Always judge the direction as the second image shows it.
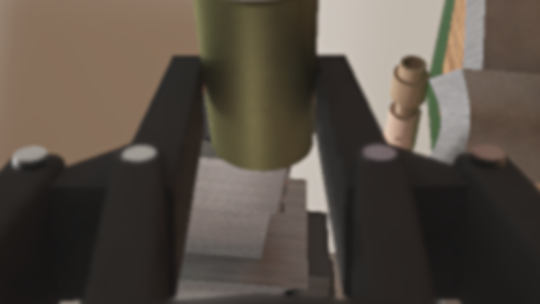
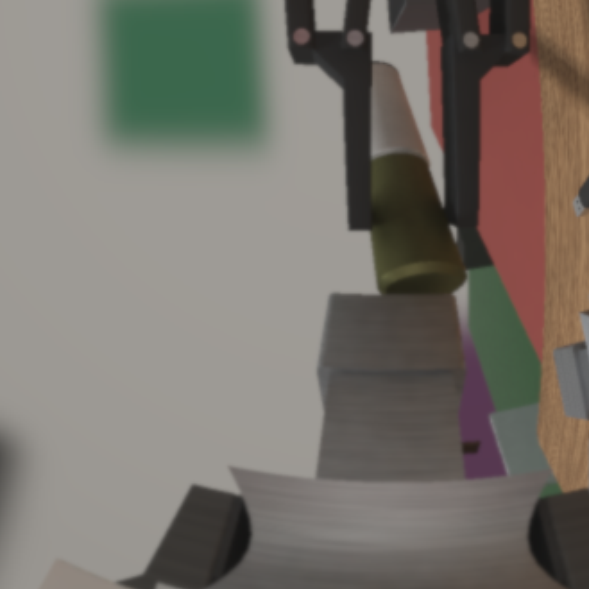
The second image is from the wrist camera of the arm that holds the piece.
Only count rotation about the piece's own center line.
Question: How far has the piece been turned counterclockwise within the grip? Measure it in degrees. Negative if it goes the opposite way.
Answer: 0
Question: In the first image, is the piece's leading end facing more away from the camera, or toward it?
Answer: toward
